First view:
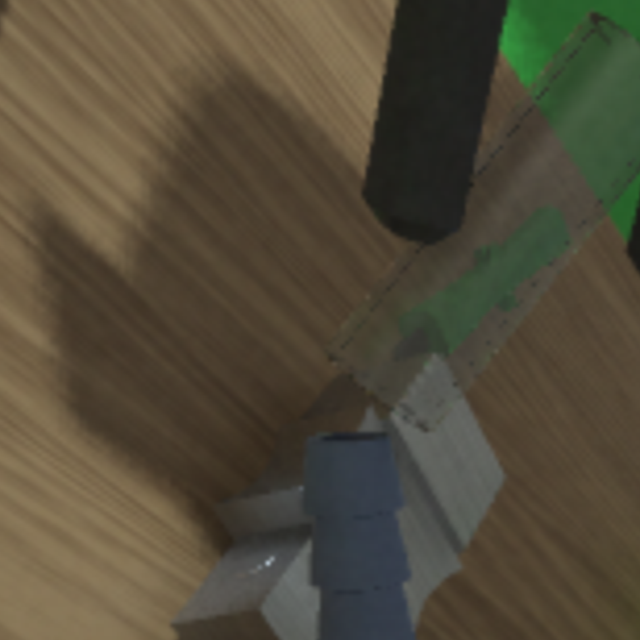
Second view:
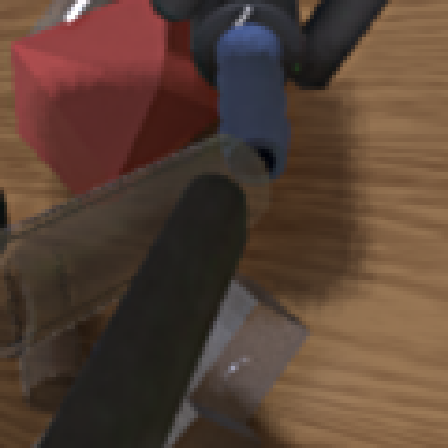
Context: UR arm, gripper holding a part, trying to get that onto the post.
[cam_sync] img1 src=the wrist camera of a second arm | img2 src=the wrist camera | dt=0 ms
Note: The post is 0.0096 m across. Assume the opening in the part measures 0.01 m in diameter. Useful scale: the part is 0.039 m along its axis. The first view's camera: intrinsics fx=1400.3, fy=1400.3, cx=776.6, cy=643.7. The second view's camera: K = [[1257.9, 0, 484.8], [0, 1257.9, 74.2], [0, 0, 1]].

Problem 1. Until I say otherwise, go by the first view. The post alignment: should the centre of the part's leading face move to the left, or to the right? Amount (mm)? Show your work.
Leading end at [378, 392], post at [347, 437]
Gap along the axis ≈ 3.9 mm
Pushed straight on, it lands at [382, 434]
Its miss has a component of 34.6 px to the right
Scale that way ≈ 11.08 px/mm
Offset = 34.6 / 11.08 = 3.1 mm
=> left, 3.1 mm

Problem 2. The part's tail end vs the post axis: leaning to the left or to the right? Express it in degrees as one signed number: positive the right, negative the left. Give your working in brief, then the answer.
Leading end at [378, 392]
30 mm back along its center line: [579, 138]
If it were straight, that would be at [348, 46]
The difference has a component of 223.9 px to the right
At about 11.34 px/mm, that's 223.9 / 11.34 = 19.7 mm
Its tail end leans asin(19.7 / 30) = 41° that way, so its leading end points to the left
=> 41

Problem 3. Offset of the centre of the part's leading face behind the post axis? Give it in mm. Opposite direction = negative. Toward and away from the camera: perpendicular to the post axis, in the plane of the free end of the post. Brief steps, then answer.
The first view: leading end at [378, 392], post at [347, 437]
The second view: leading end at [233, 180], post at [257, 162]
Let g be the gap along the axis, d the offset away from the first view's camera, and s the offset to the right in the first view
s ≈ 3.1 mm
In the first view it looks 4.0 mm out along the axis: 0.99 g + 0.13 d = 4.0
In the second view it looks 2.0 mm out along the axis: 0.58 g + 0.77 d - 0.25 s = 2.0
Solving: g = 4.0 mm, d = 0.6 mm
=> 0.6

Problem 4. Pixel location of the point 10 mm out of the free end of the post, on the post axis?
[337, 327]

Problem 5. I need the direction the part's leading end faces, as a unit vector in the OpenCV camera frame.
[-0.64, 0.77, 0.07]

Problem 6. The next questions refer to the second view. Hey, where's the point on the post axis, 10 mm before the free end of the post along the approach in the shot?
[261, 209]

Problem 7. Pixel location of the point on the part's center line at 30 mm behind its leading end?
[57, 268]

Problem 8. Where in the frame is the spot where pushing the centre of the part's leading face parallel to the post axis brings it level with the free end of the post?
[232, 162]

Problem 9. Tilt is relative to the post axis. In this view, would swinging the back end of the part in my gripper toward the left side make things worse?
Yes

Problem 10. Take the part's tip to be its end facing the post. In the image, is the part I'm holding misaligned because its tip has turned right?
Yes
